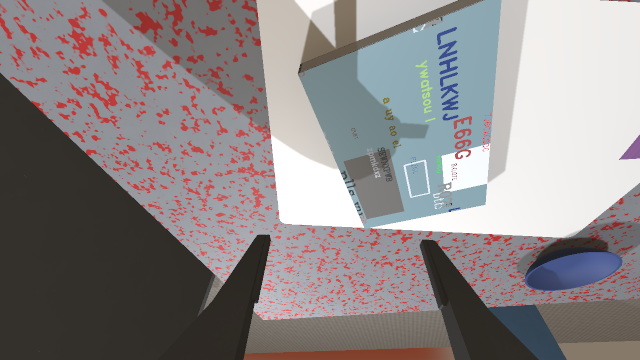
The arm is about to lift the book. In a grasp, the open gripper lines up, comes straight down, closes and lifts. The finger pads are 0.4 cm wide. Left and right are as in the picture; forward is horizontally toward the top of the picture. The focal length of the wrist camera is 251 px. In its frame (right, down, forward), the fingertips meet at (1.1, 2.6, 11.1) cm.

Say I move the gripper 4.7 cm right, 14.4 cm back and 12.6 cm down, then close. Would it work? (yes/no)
no
